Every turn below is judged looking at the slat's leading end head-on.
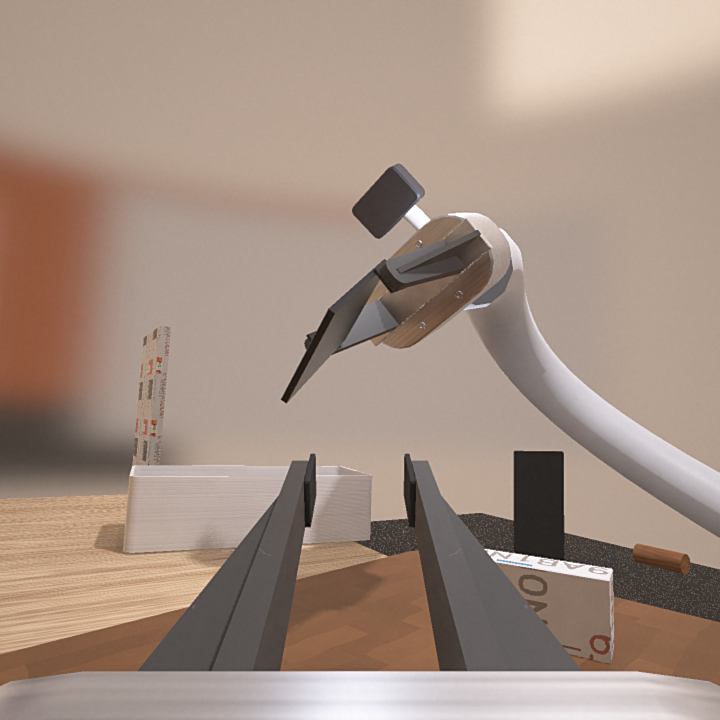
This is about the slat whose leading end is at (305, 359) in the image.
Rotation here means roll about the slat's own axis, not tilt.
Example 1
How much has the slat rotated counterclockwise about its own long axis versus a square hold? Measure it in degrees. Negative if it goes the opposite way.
15
